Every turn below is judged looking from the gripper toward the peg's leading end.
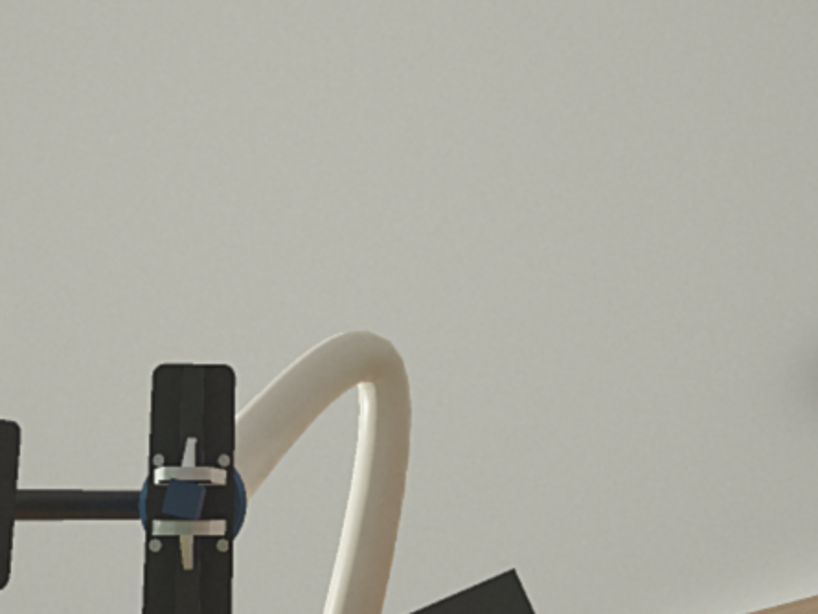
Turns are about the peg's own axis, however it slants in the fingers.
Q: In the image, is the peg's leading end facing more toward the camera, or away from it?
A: Toward
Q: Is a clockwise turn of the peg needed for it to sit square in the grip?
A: Yes
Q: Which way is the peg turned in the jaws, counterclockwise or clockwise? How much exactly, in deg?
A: Counterclockwise, 13°
